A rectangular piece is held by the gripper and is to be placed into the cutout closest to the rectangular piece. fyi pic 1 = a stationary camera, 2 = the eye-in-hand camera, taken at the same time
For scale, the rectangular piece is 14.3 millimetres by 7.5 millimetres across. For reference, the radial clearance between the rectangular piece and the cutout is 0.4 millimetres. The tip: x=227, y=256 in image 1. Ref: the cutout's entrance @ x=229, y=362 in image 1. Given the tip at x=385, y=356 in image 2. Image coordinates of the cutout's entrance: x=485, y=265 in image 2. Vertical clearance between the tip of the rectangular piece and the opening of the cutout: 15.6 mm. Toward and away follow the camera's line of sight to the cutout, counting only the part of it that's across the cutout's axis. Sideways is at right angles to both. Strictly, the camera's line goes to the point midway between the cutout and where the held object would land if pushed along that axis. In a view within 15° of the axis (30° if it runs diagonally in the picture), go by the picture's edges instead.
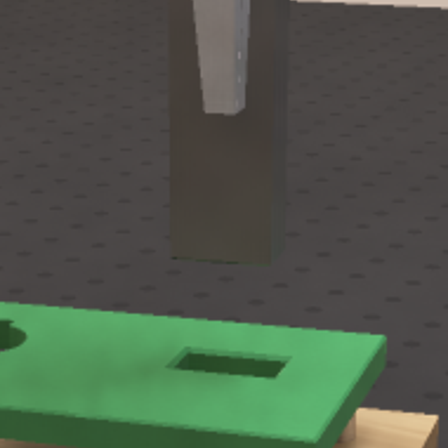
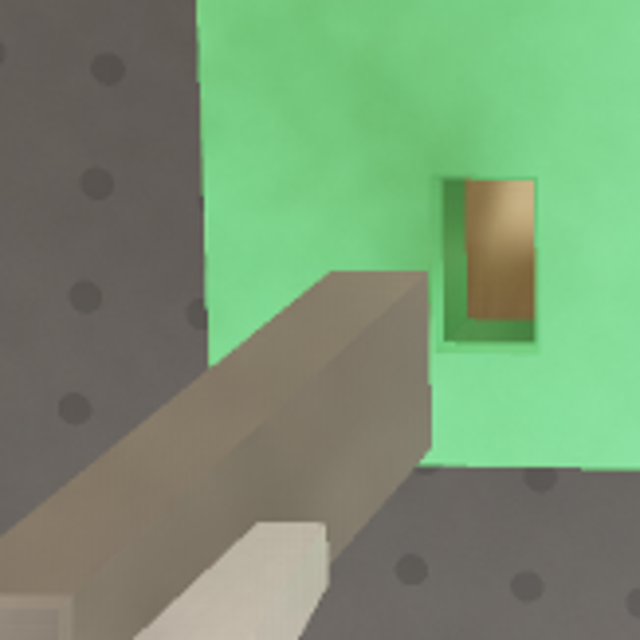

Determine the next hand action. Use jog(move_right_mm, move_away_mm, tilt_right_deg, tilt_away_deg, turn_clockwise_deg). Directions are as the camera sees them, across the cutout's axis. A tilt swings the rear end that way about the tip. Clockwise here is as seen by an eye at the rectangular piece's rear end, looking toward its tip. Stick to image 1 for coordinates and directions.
jog(0.3, 0.2, 0, 0, 0)
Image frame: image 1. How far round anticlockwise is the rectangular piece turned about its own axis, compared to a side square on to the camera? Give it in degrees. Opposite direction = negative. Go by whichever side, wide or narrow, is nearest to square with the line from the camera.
-16
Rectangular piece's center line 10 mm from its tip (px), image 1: x=228, y=185
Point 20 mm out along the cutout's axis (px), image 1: x=230, y=225
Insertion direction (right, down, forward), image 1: [0.03, 0.90, 0.43]
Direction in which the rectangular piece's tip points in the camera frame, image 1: [0.03, 0.90, 0.43]
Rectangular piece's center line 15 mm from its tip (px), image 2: x=264, y=472
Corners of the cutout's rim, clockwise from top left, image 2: x=437, y=182, x=530, y=183, x=533, y=347, x=440, y=346
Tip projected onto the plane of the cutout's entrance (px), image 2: x=482, y=263
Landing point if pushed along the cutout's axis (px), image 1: x=227, y=362
